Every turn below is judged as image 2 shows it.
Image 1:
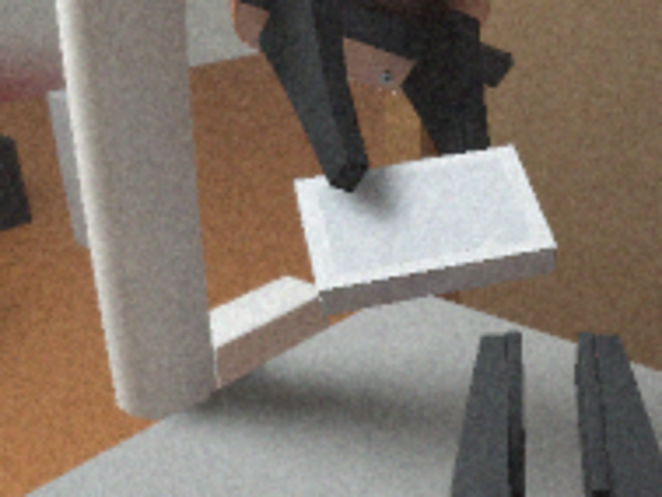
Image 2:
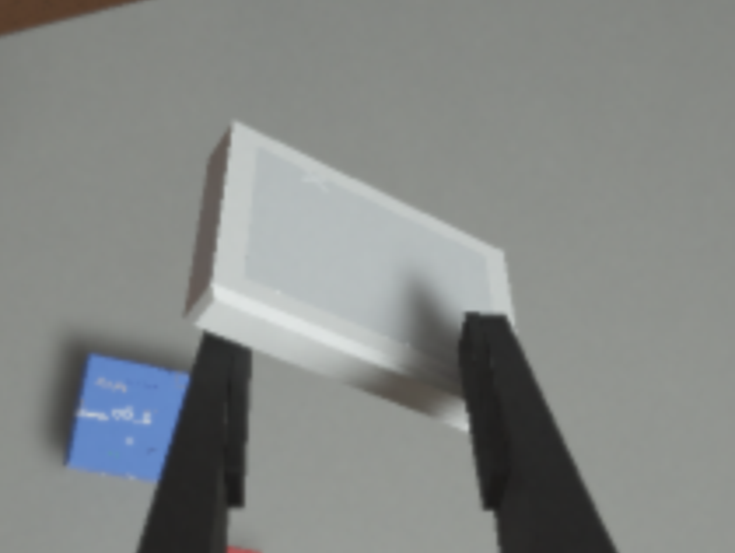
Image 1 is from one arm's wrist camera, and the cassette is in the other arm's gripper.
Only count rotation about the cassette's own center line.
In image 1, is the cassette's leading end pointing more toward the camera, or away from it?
toward

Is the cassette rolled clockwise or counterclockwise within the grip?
clockwise

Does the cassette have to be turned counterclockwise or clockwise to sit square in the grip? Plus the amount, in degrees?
counterclockwise, 31 deg
